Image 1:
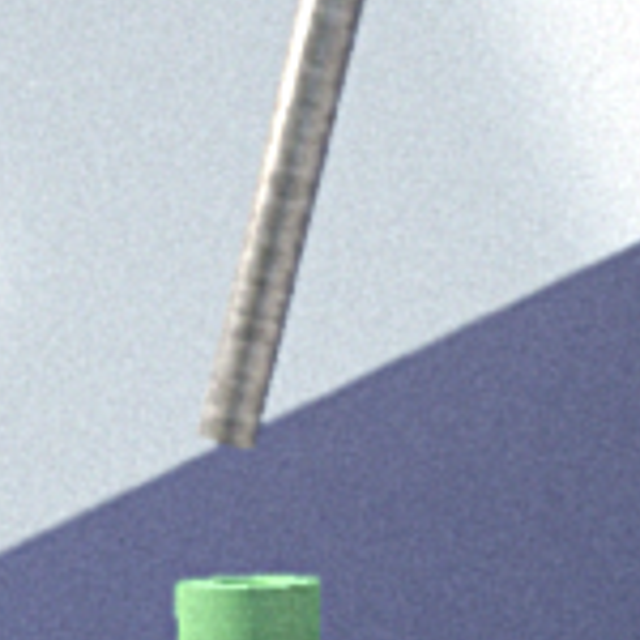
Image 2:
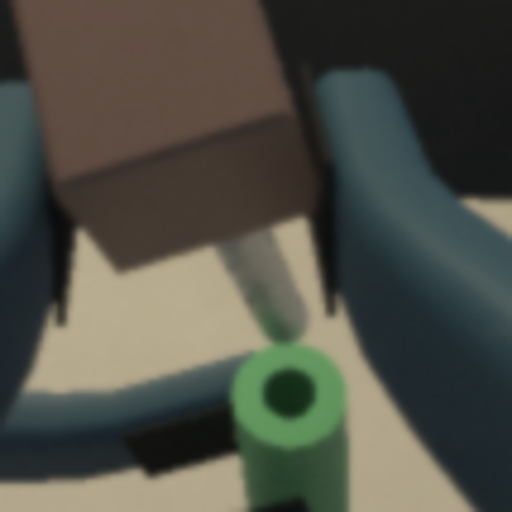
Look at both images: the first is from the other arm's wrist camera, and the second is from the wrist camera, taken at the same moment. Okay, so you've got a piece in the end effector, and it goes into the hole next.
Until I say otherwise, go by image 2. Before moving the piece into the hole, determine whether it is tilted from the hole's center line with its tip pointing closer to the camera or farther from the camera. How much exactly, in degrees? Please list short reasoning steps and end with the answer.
If it were straight, the piece would be seen about 32° from end-on
It's seen about 16° from end-on
Its back end leans 32 - 16 = 16° closer to the camera, so its tip points farther from the camera
=> farther, 16°
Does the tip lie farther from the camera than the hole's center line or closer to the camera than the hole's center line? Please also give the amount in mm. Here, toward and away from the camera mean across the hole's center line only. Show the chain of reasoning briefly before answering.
Image 2: tip at (283, 318), hole at (289, 393)
Image 1: tip at (225, 440), hole at (248, 582)
Let g be the gap along the axis, d the offset away from image 2's camera, and s the offset to the right in image 2
s ≈ 0.0 mm
In image 2 it looks 6.8 mm out along the axis: 0.49 g + 0.87 d = 6.8
In image 1 it looks 11.4 mm out along the axis: 1.0 g + 0.01 d + 0.07 s = 11.4
Solving: g = 11.4 mm, d = 1.4 mm
=> farther, 1.4 mm
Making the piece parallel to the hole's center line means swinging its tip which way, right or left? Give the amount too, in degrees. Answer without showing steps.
left, 6°
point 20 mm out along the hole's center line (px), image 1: (239, 331)
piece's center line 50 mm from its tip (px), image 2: (186, 128)
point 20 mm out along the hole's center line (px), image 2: (280, 281)
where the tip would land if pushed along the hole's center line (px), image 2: (288, 380)
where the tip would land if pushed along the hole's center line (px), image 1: (230, 582)
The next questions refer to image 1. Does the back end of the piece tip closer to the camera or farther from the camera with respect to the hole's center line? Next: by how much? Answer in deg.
closer, 9°
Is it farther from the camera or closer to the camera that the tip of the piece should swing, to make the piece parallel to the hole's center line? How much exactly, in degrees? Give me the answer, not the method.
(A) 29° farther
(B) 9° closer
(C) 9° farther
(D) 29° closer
B
